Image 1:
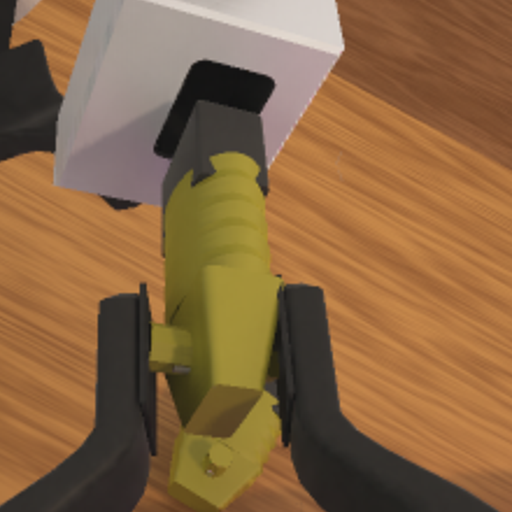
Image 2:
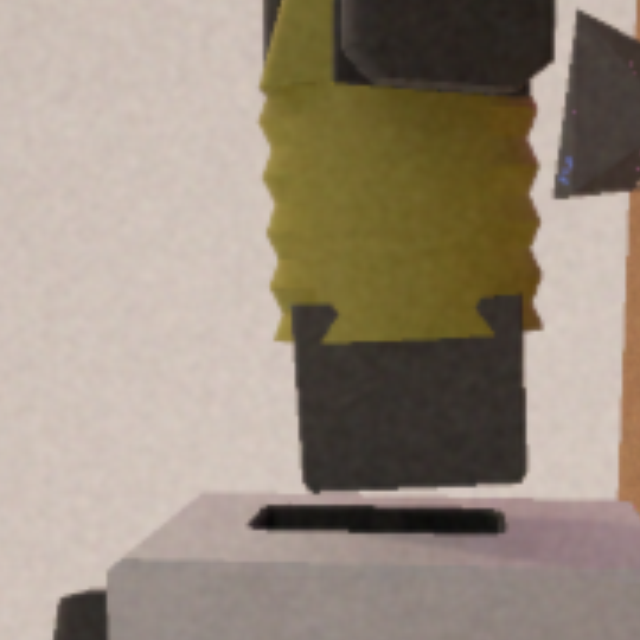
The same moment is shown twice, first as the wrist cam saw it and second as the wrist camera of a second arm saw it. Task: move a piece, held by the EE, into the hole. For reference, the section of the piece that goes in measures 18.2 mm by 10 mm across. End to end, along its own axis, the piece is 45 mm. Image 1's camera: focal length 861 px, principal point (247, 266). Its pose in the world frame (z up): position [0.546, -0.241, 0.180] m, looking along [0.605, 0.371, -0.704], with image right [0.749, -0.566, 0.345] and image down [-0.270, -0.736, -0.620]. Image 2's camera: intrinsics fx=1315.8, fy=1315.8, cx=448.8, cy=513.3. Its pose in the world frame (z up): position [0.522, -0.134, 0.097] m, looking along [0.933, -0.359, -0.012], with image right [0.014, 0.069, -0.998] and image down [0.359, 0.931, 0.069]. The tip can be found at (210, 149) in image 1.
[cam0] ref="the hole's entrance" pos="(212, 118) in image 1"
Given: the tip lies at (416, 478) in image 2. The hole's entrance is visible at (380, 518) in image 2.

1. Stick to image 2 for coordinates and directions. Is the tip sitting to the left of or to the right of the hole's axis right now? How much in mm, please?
Right, 3.0 mm
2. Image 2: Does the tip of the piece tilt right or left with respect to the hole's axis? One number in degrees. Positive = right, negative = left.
4
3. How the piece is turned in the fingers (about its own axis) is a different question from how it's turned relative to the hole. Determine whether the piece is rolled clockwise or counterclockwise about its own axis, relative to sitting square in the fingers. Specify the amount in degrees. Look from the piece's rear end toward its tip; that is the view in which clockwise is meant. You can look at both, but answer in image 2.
Clockwise, 21 deg
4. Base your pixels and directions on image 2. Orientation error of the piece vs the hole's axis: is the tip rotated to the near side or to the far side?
Far side
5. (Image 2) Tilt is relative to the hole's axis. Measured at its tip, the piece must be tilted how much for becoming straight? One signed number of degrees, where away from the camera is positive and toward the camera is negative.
-2°
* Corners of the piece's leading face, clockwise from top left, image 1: (197, 98), (260, 114), (220, 193), (162, 181)
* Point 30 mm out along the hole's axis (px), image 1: (222, 286)
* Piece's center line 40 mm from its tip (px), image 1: (220, 378)
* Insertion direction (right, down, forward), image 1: [-0.07, -0.82, 0.57]
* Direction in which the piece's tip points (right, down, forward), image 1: [-0.06, -0.78, 0.62]
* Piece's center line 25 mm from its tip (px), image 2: (401, 170)
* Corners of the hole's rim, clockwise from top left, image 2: (270, 504), (497, 509), (502, 534), (249, 529)
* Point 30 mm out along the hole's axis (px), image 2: (384, 149)
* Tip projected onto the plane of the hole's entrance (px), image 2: (415, 518)
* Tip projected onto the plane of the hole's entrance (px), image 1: (209, 132)
